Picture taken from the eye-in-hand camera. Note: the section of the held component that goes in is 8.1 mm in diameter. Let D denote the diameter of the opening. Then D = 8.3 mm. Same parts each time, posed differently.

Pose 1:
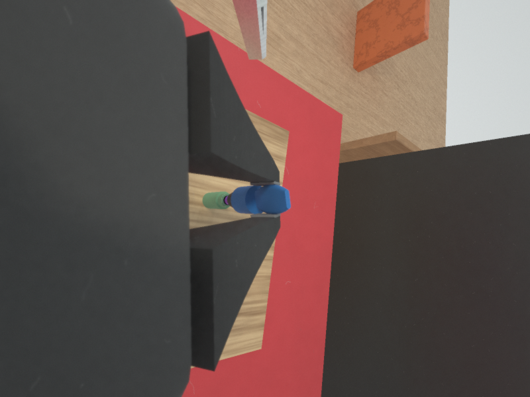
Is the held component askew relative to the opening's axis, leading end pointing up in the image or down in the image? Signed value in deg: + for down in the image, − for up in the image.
0
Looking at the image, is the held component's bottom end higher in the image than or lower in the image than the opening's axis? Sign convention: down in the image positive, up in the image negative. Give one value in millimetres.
0.0
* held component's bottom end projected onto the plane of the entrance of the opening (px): (227, 200)

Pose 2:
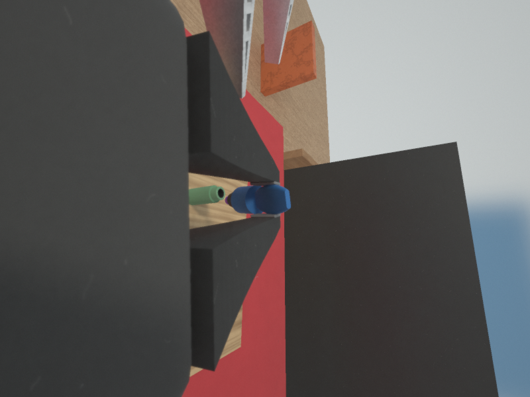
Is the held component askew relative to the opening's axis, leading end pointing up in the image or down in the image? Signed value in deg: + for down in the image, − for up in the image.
-2
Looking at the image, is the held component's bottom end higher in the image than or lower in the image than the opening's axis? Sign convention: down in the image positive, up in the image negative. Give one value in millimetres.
7.3
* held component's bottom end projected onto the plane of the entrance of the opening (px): (221, 201)

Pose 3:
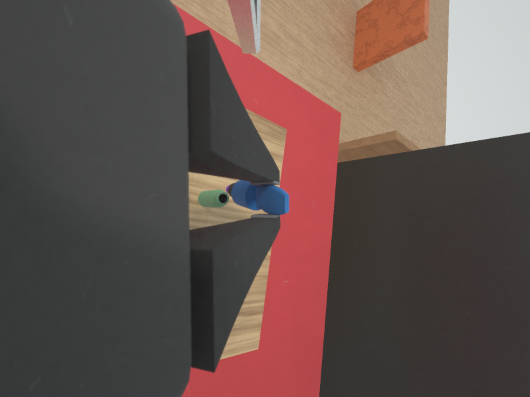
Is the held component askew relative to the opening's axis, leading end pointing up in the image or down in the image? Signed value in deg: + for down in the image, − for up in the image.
-9
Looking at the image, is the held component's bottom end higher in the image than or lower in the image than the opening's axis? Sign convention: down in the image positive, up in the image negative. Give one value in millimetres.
-8.0
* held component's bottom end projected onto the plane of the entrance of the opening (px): (228, 189)

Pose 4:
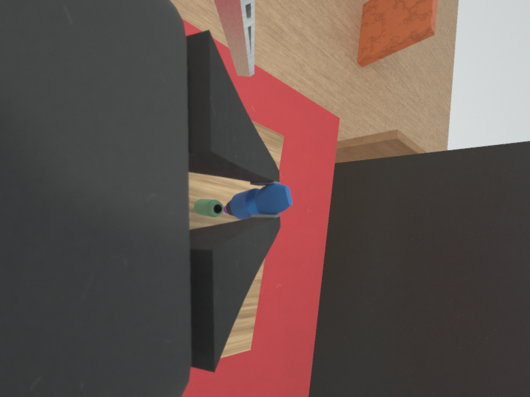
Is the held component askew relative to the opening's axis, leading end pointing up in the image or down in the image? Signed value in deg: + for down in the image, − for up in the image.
10
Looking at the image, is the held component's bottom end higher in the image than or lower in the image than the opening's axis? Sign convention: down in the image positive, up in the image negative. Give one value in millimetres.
-0.6
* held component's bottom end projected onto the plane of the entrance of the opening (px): (221, 208)

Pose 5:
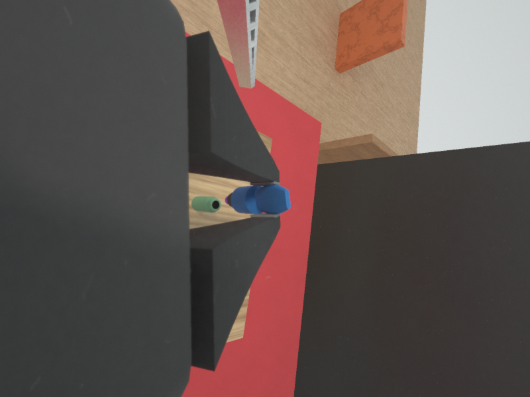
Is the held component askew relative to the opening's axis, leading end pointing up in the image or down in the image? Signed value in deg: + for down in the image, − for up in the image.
1
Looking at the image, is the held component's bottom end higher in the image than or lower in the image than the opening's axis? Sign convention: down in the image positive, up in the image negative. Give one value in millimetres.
-5.2
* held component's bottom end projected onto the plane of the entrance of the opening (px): (212, 199)

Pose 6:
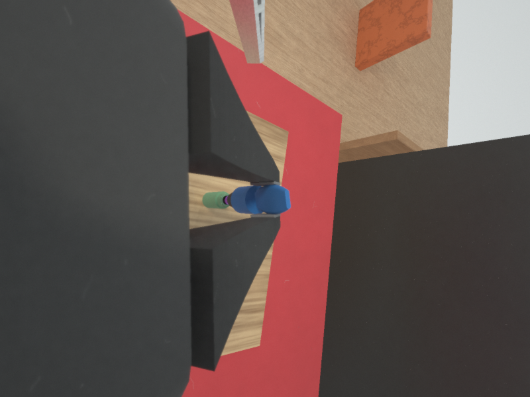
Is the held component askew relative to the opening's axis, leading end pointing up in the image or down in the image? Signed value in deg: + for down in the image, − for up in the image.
0
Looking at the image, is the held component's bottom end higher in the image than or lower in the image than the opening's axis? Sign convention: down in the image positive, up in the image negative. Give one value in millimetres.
0.1
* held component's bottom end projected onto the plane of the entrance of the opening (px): (225, 200)
